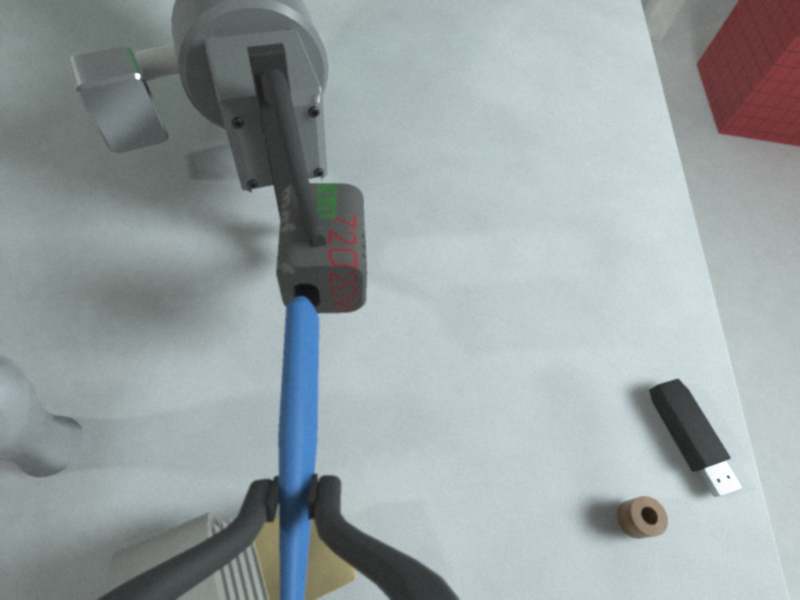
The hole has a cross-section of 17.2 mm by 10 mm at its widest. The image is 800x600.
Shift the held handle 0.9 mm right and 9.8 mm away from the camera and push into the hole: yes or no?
No. Roll the held handle 19° clockwise, as seen from its back end. Then make that move, and slide it straight in.
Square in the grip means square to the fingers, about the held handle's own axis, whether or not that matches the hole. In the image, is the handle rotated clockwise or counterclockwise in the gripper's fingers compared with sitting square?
counterclockwise
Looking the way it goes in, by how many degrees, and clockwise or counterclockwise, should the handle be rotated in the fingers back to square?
It should be rotated 19° clockwise back to square.
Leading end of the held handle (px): [303, 303]
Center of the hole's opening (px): [306, 296]
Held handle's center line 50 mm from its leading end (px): [297, 449]
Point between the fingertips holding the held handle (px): [296, 483]
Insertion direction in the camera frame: [-0.08, -0.84, 0.54]
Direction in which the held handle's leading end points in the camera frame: [-0.08, -0.84, 0.54]
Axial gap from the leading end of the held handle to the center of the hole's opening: 9.4 mm
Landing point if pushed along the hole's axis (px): [304, 281]
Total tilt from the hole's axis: 0°
